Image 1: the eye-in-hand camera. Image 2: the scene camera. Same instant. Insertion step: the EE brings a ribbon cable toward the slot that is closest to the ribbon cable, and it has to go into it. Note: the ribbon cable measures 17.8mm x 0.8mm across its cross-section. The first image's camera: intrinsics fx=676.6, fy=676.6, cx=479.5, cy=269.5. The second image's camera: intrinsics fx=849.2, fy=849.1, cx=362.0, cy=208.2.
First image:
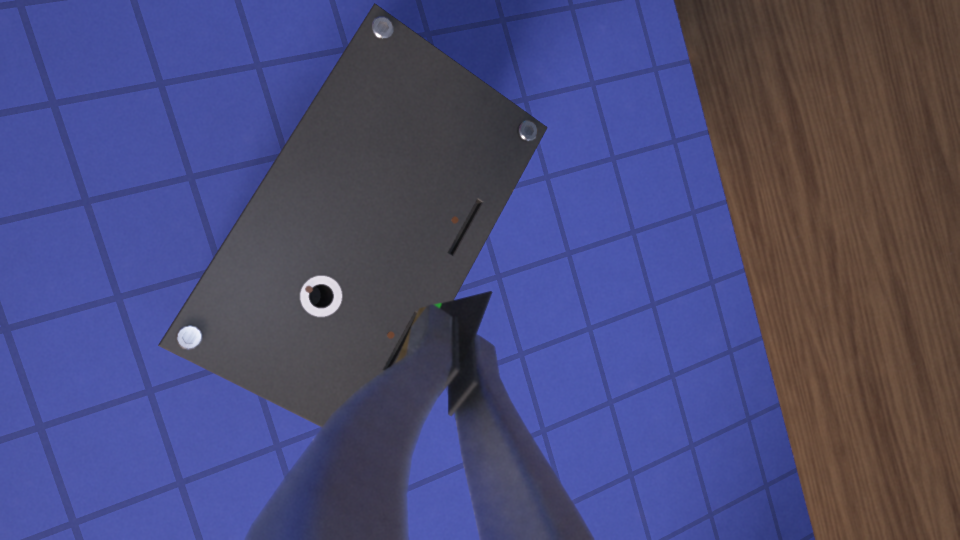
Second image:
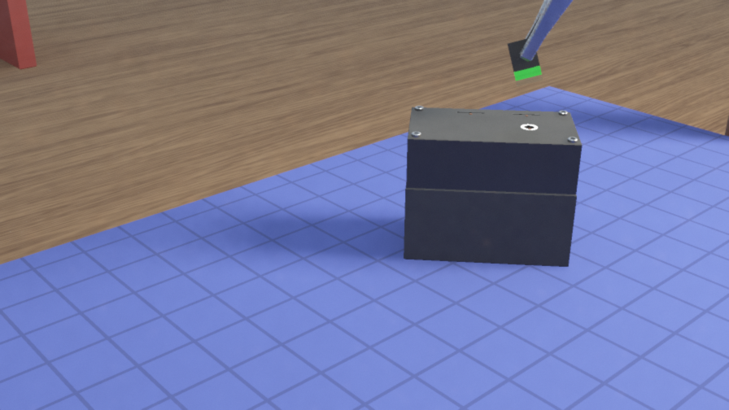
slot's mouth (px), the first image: [402, 341]
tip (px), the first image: [407, 339]
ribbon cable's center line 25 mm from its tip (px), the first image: [465, 328]
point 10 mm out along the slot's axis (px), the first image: [410, 344]
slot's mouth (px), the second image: [526, 114]
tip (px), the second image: [530, 83]
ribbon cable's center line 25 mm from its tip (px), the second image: [521, 47]
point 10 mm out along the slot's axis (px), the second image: [527, 100]
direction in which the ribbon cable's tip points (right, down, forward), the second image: [0.26, 0.94, 0.22]
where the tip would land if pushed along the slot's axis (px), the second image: [527, 116]
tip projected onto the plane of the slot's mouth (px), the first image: [387, 333]

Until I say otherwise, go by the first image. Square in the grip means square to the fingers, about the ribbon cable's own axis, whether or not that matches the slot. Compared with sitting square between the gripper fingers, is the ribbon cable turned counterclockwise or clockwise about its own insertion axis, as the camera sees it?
Counterclockwise

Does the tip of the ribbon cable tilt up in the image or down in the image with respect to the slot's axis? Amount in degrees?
down, 9°

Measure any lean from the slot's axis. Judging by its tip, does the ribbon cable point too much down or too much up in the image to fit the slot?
down

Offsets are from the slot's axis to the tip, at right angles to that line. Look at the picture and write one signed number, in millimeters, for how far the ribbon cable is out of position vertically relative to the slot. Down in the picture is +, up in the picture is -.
-2.4 mm
